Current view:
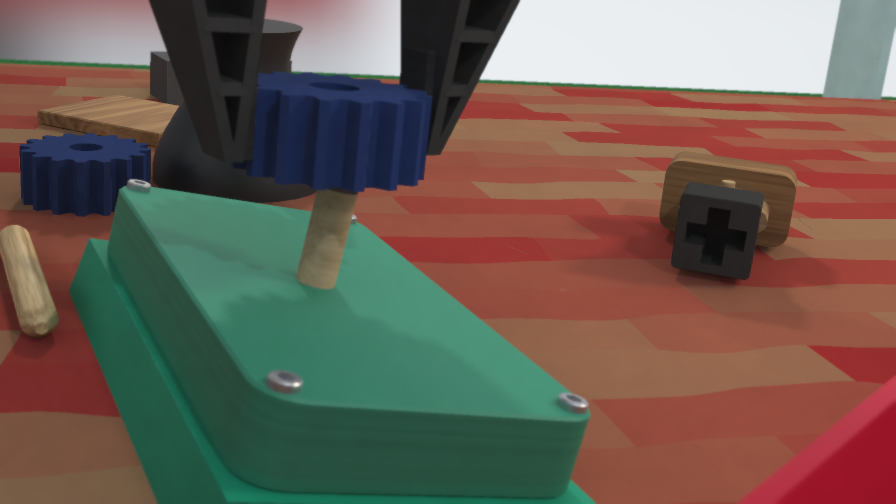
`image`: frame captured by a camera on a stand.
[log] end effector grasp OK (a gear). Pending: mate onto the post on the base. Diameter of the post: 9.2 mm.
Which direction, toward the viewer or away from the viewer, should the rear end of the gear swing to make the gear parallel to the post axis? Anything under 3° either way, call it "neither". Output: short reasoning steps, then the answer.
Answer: Leading end at (327, 169)
10 mm back along its center line: (331, 124)
If it were straight, that would be at (338, 125)
The difference has a component of 0.2 px toward the viewer
At about 0.63 px/mm, that's 0.2 / 0.63 = 0.3 mm
Its rear end leans asin(0.3 / 10) = 2° that way, so its leading end points away from the viewer
=> neither
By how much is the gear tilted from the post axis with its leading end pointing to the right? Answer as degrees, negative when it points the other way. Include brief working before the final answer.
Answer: Leading end at (327, 169)
10 mm back along its center line: (331, 124)
If it were straight, that would be at (338, 125)
The difference has a component of 7.1 px to the left
At about 4.59 px/mm, that's 7.1 / 4.59 = 1.5 mm
Its rear end leans asin(1.5 / 10) = 9° that way, so its leading end points to the right
=> 9
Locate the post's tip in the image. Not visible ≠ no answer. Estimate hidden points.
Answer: (338, 188)
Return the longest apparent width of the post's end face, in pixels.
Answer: 41
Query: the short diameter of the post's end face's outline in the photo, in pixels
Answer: 8
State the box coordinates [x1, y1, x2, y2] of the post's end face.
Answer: [318, 182, 358, 194]
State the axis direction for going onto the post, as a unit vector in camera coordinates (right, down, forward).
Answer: [-0.26, 0.94, 0.22]
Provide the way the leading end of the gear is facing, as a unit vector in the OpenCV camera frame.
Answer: [-0.11, 0.96, 0.27]
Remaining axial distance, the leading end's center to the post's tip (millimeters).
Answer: 4.1 mm
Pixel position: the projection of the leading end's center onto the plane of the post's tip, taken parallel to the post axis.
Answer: (323, 186)
